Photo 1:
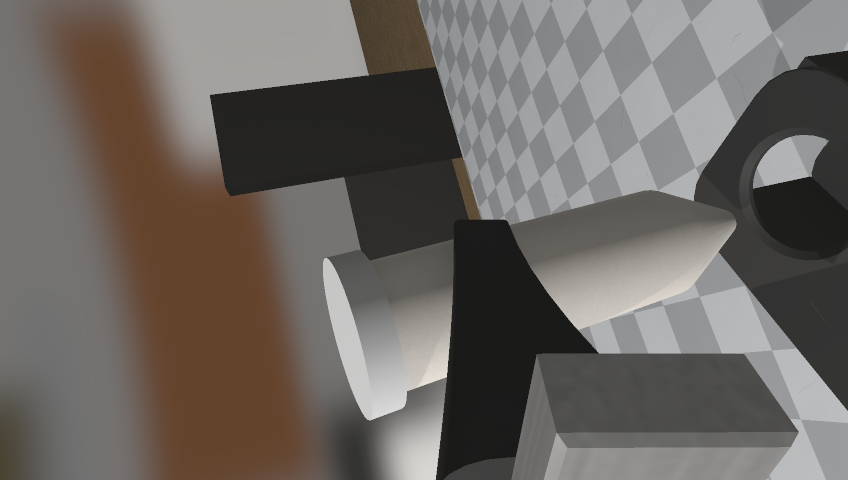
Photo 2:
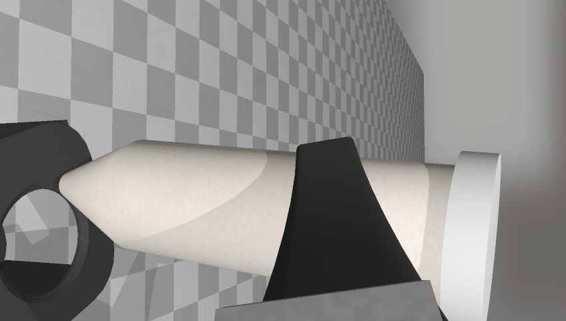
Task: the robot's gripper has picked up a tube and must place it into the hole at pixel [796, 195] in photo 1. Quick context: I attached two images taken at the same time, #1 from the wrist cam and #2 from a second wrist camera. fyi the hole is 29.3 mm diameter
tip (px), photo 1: (724, 222)
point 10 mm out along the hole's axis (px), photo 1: (764, 202)
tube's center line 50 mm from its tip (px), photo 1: (577, 266)
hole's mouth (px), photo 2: (46, 241)
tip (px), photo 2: (69, 184)
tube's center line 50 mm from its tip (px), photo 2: (225, 206)
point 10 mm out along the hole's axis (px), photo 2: (75, 242)
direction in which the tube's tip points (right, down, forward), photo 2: [-0.90, -0.08, 0.42]
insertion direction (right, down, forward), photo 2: [-0.93, 0.02, 0.36]
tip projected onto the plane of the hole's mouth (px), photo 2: (47, 184)
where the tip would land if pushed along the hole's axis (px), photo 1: (747, 216)
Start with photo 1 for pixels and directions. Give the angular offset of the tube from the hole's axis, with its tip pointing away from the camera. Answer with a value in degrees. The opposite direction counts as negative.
+6
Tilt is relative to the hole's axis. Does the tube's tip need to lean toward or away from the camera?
It needs to lean toward the camera.
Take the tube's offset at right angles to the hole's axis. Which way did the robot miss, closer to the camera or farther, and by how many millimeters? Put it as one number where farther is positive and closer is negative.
+16 mm
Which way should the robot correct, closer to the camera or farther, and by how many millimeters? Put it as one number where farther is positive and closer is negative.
-16 mm
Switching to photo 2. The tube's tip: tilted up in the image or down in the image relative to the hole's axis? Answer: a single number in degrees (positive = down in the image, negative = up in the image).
-6
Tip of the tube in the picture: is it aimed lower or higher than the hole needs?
higher
